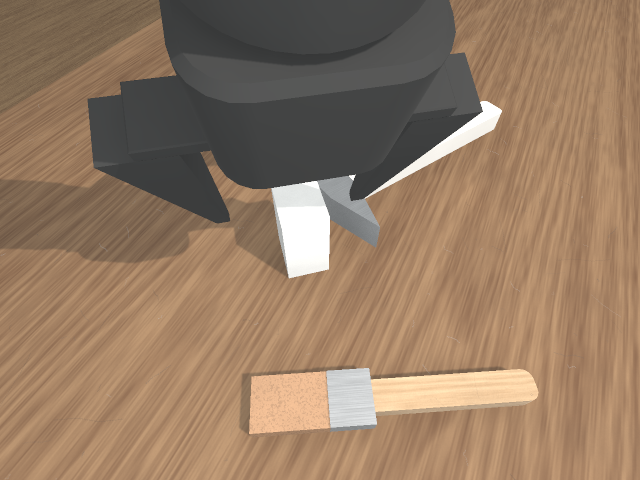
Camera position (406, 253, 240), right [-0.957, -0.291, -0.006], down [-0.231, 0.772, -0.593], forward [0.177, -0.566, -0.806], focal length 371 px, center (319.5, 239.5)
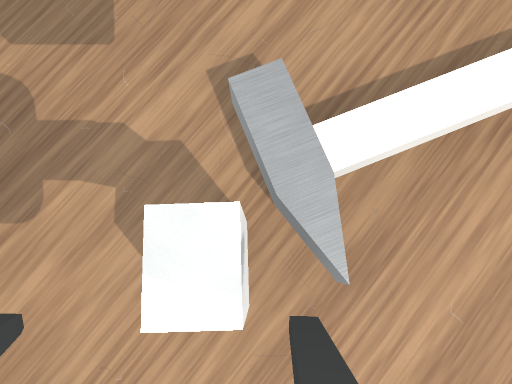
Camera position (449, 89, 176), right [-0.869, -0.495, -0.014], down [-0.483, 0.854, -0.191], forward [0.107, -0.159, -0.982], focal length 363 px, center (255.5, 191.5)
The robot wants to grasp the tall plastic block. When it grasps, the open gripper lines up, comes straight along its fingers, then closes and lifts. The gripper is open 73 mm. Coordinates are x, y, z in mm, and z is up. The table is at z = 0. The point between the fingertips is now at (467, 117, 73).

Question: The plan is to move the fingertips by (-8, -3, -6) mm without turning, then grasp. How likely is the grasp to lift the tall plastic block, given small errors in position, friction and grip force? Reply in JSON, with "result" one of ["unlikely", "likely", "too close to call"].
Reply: {"result": "unlikely"}
